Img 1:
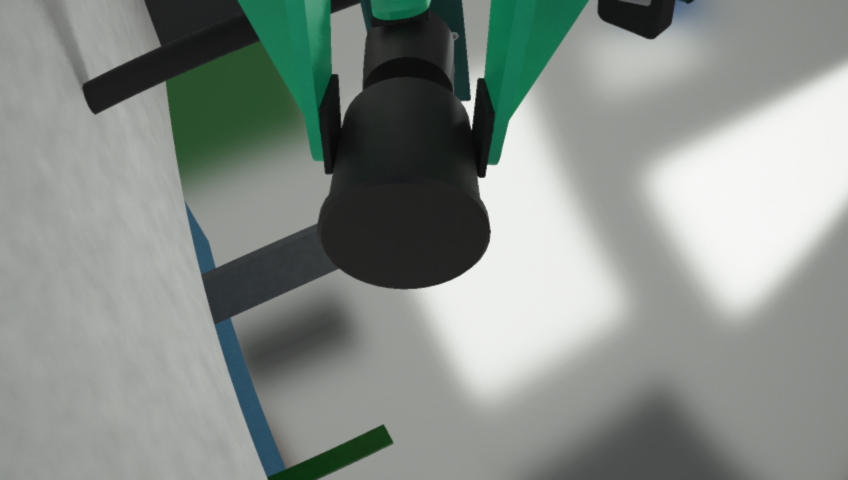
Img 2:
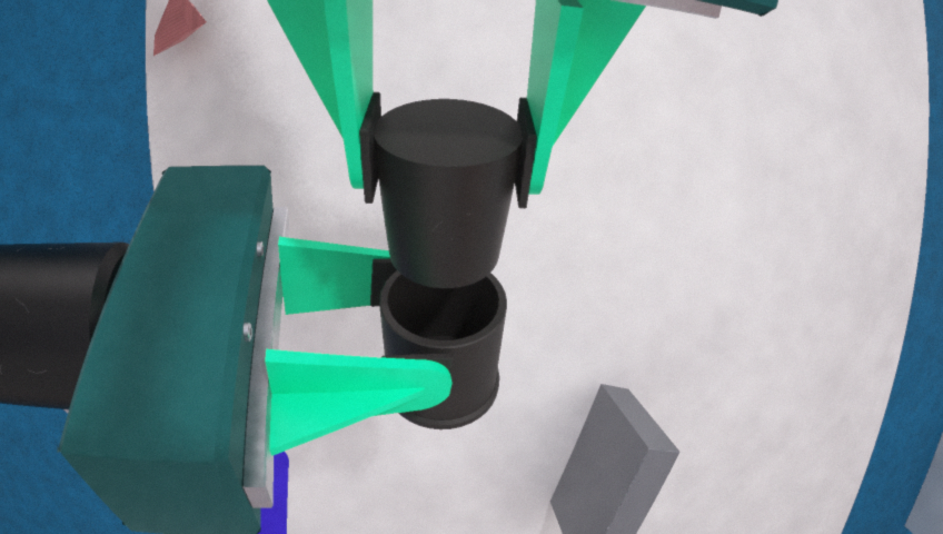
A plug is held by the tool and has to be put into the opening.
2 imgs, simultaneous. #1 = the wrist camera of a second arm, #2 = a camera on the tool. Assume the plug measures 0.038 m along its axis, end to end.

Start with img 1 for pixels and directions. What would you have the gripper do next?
It's lined up and straight, so slide it straight in.
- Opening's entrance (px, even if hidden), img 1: (406,131)
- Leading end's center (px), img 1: (407,96)
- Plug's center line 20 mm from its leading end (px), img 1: (408,68)
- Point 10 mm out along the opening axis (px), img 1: (407,112)
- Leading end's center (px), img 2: (444,249)
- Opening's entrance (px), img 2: (443,297)
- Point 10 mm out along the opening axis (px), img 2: (444,273)
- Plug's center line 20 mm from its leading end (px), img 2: (446,190)
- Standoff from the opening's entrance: 19.3 mm
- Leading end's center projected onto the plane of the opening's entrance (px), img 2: (443,298)
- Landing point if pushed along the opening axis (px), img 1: (406,130)
